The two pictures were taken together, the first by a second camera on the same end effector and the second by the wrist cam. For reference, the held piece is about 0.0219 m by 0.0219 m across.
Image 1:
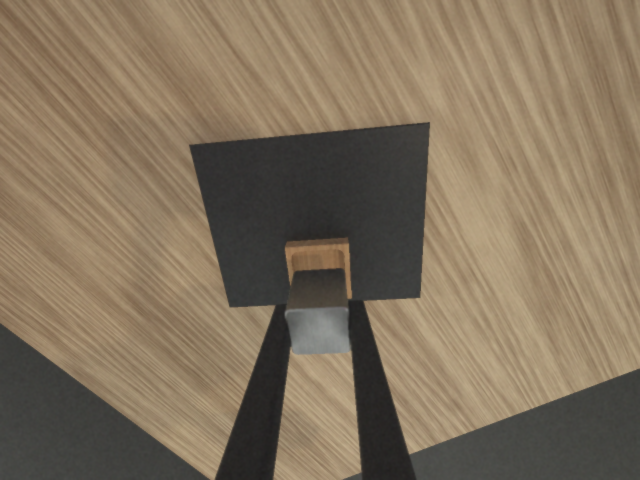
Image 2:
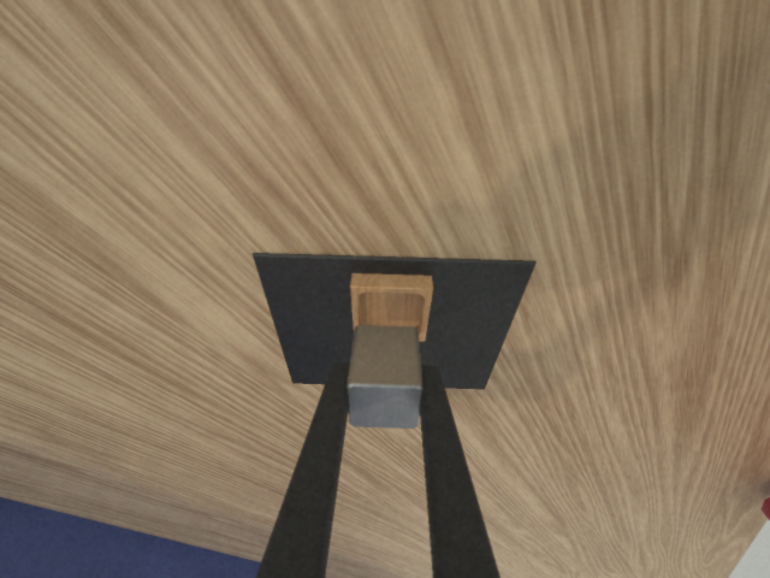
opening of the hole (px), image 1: (319, 274)
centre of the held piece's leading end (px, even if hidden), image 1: (320, 289)
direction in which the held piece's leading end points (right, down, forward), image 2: [0.02, -0.60, 0.80]
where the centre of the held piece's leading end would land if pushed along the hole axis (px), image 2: (386, 316)
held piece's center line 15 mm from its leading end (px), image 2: (385, 381)
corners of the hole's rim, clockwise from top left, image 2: (357, 291), (425, 293), (419, 338), (359, 336)
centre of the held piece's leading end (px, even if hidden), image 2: (386, 346)
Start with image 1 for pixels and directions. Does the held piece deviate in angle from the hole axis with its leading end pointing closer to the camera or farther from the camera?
closer
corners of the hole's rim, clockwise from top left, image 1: (290, 252), (343, 248), (346, 294), (296, 297)
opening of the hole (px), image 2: (390, 316)
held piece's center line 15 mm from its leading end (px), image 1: (319, 313)
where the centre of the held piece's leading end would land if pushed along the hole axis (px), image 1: (322, 273)
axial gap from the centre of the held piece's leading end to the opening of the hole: 14.7 mm
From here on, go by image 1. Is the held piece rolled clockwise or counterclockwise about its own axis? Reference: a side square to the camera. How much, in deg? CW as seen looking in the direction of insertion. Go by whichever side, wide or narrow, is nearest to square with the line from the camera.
7° counterclockwise
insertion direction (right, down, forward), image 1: [0.04, -0.37, 0.93]
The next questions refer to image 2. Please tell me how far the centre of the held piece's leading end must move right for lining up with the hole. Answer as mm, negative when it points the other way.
1.4
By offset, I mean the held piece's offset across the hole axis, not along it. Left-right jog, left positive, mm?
-1.4 mm
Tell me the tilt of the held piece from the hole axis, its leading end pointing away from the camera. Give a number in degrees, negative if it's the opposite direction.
5
